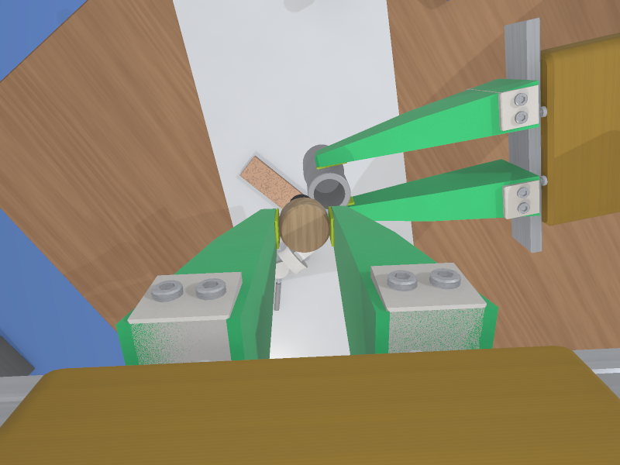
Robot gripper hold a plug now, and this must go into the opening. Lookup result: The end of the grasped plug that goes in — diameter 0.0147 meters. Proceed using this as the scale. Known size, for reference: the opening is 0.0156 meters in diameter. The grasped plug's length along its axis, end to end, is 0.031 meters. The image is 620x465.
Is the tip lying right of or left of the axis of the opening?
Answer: Left
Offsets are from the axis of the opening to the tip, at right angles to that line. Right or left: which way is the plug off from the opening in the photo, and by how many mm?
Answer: Left, 14.1 mm
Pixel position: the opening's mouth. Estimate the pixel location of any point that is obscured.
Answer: (329, 194)
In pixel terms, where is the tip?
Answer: (301, 206)
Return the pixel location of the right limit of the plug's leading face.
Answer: (313, 204)
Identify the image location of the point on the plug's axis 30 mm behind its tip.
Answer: (305, 229)
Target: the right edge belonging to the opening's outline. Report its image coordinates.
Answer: (345, 192)
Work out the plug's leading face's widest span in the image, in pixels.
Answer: 25 px
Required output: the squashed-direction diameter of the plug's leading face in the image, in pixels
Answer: 24 px
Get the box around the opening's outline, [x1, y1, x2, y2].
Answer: [313, 179, 345, 209]
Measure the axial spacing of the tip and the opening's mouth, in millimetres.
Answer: 14.1 mm
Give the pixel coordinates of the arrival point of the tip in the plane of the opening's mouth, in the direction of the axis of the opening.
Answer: (300, 197)
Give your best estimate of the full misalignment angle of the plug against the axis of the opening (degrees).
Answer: 2 degrees
